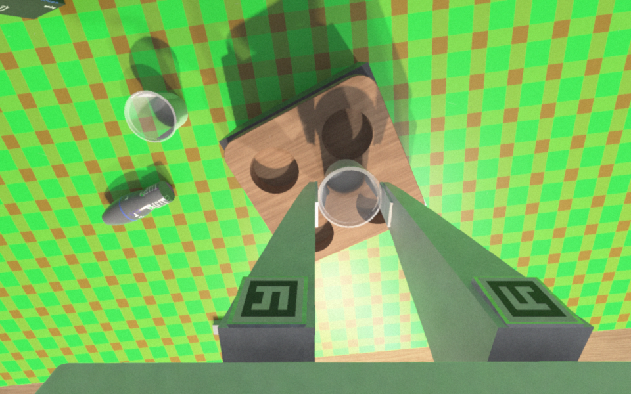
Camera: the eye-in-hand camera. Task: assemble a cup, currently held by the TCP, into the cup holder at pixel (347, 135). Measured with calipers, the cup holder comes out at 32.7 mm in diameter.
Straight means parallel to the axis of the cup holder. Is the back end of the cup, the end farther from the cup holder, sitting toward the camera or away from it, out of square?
Toward the camera

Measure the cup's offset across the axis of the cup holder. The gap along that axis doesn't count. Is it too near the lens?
No

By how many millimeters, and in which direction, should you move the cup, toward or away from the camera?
27.6 mm toward the camera

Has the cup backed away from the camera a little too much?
Yes

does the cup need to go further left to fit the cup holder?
no

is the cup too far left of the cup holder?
yes
